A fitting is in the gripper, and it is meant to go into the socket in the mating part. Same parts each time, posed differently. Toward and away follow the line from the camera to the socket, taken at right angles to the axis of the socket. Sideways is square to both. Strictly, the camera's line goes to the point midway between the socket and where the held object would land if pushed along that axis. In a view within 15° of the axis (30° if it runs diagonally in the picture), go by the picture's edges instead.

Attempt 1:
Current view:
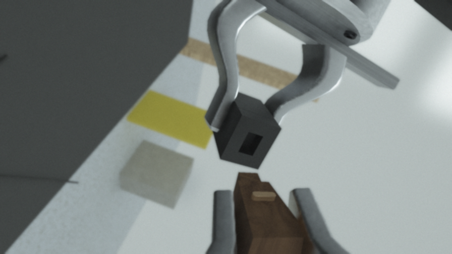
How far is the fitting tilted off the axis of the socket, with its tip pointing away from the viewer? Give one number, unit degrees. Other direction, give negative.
0
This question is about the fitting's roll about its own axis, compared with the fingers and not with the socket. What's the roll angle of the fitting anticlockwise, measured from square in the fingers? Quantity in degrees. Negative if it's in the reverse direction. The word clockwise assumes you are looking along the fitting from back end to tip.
-12

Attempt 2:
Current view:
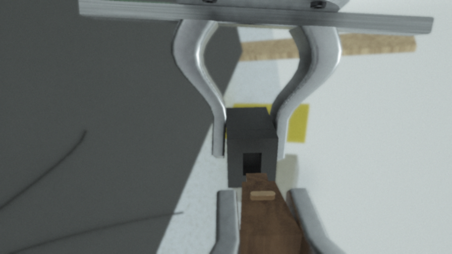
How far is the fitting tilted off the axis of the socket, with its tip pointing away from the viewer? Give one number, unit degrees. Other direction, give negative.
0
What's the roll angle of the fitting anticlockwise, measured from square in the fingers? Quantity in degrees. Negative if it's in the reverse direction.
0

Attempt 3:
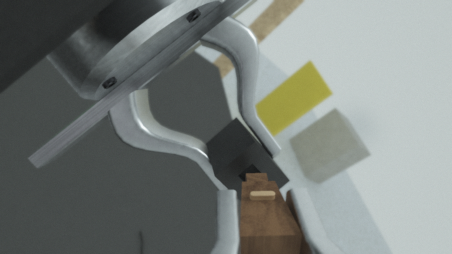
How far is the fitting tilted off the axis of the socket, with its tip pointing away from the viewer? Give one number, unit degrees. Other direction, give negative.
-3
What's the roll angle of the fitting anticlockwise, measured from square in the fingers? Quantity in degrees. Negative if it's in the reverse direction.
0

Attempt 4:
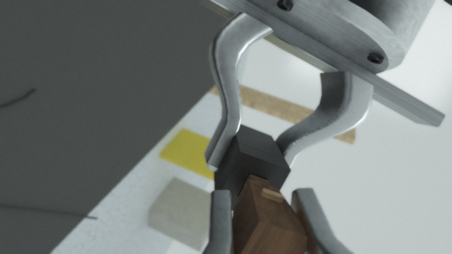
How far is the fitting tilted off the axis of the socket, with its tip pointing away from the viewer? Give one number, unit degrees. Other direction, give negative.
0
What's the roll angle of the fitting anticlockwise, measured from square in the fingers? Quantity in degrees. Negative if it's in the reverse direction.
-24

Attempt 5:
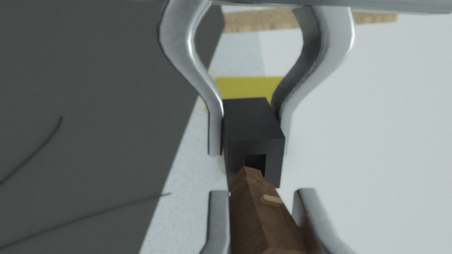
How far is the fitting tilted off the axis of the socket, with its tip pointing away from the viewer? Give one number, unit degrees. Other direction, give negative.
-9
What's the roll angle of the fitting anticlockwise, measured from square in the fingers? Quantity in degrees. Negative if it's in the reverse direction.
-31
